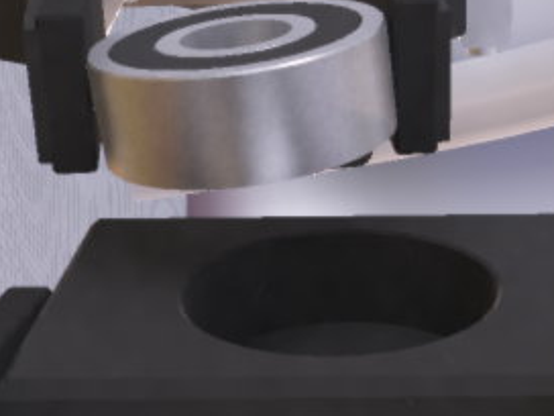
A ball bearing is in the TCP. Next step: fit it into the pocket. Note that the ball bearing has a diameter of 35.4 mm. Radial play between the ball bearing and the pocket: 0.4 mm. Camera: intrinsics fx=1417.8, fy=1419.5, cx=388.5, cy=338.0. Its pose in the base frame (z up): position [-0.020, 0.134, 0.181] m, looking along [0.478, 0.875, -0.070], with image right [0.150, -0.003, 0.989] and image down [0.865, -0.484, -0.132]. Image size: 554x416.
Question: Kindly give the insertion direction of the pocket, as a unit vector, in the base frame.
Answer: [0.99, -0.07, -0.13]
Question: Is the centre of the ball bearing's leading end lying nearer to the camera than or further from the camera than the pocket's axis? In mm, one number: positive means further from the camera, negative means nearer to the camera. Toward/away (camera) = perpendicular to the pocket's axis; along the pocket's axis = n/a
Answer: 17.1
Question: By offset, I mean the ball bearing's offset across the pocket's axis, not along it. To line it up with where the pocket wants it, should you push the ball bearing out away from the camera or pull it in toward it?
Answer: Pull in
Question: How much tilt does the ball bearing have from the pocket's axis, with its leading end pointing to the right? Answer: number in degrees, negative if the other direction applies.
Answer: 5
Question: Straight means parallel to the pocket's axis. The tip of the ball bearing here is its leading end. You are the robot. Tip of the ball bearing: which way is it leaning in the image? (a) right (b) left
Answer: a
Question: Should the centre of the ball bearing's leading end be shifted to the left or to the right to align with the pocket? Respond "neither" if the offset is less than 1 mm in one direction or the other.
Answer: right
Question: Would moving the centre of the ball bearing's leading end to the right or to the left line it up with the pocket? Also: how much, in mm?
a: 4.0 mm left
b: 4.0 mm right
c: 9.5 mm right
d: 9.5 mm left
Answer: c
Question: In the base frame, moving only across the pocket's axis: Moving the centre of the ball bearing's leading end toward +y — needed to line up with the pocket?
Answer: no
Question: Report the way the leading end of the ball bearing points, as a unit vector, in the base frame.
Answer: [1.00, -0.06, -0.04]
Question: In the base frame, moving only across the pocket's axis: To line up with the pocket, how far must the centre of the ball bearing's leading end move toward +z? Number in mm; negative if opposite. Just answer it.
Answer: 10.8
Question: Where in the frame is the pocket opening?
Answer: [339, 286]
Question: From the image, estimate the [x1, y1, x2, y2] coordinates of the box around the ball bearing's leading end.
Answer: [106, 94, 395, 190]
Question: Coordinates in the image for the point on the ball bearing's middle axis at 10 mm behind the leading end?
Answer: [239, 57]
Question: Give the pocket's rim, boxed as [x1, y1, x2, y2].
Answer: [180, 230, 497, 354]
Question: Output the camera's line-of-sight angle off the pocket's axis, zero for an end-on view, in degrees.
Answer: 67°
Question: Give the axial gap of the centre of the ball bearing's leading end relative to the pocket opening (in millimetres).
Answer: 12.6 mm
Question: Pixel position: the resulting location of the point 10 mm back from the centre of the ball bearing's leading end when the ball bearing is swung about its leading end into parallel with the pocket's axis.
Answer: [247, 56]
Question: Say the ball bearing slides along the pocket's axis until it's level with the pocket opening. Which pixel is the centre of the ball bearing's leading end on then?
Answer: [257, 236]
